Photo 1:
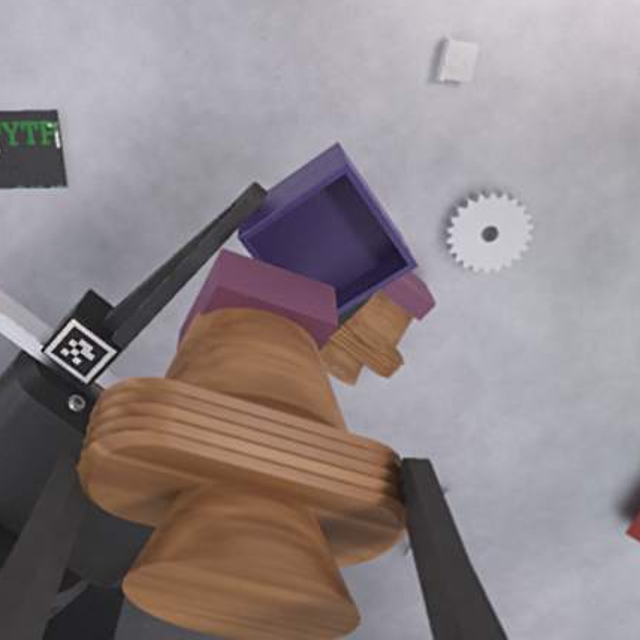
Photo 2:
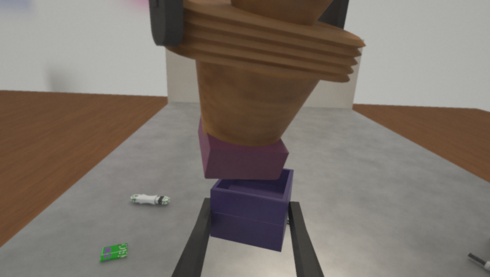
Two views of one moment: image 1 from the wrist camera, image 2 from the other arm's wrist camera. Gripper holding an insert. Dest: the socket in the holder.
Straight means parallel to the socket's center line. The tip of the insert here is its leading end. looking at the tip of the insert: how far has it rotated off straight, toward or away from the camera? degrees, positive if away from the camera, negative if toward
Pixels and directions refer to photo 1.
-18°
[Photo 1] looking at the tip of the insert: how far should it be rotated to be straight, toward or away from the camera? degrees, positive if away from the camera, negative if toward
+18°
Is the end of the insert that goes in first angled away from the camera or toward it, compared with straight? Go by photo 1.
toward
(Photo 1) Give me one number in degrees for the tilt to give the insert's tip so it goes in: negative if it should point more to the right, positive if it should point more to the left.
+2°
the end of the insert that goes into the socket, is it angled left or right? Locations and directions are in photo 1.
right
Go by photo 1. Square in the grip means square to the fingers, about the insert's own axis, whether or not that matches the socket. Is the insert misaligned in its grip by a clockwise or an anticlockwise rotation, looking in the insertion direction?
Clockwise
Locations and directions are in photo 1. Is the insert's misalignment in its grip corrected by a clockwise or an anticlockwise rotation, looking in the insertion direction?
Anticlockwise
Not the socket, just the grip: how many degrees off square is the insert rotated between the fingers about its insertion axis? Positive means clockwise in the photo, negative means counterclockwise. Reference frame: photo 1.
21°
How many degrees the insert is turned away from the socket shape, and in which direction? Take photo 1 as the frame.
30° counterclockwise
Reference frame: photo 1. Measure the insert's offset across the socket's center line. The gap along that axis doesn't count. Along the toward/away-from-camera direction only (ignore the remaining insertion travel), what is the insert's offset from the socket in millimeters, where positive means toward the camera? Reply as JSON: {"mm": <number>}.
{"mm": -4.8}
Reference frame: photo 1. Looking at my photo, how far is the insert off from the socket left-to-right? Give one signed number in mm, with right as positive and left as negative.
-18.0 mm
